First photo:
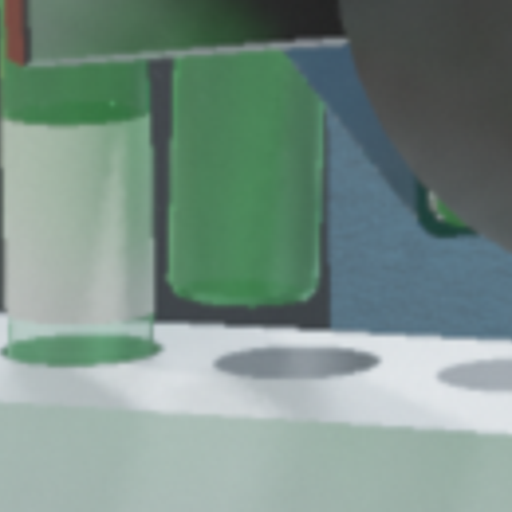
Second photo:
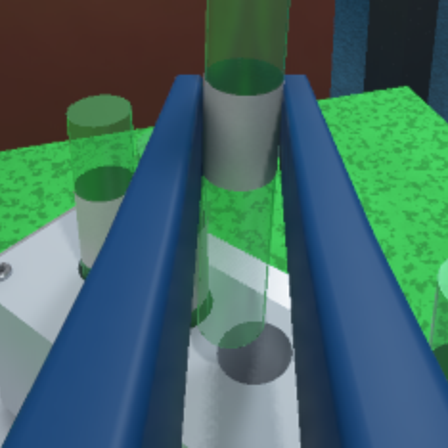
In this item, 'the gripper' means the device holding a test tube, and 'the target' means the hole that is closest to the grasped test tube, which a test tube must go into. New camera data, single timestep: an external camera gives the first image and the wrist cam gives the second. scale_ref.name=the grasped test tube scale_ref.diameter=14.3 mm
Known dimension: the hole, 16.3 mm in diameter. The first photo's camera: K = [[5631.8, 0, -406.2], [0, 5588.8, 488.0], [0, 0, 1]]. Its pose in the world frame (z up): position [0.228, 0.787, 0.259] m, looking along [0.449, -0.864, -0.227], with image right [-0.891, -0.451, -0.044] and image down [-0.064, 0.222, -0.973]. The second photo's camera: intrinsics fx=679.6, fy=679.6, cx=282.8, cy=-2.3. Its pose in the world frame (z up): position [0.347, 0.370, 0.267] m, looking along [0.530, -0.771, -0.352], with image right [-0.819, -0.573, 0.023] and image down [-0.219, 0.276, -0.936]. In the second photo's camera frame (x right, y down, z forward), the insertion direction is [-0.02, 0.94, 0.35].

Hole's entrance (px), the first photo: (297, 362)
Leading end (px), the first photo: (242, 292)
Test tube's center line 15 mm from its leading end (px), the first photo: (247, 140)
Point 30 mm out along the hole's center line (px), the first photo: (292, 57)
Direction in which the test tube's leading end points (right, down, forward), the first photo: [0.00, 0.97, 0.24]
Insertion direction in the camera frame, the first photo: [0.04, 0.97, 0.23]
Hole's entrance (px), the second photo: (254, 351)
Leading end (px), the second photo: (231, 322)
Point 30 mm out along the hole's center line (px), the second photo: (255, 238)
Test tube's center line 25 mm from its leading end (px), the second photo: (236, 228)
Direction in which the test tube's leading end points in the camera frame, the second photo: [-0.07, 0.93, 0.37]
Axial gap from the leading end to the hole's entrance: 7.2 mm
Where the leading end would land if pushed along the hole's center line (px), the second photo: (231, 348)
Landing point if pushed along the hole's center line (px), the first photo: (243, 364)
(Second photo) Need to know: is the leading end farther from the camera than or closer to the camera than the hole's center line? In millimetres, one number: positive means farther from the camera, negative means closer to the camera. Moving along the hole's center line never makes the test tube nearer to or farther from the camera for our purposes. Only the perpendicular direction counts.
1.0
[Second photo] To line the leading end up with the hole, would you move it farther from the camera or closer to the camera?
Closer
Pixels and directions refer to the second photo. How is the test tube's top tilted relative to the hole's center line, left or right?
Right
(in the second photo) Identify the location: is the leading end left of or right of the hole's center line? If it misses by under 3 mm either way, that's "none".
Left
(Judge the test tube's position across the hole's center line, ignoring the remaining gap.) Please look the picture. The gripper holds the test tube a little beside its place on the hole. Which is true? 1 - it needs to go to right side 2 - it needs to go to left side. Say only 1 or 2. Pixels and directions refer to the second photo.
1
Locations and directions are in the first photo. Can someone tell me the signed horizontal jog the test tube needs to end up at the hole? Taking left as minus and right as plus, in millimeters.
+5.1 mm
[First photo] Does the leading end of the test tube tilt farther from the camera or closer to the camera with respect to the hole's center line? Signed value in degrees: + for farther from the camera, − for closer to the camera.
0.3
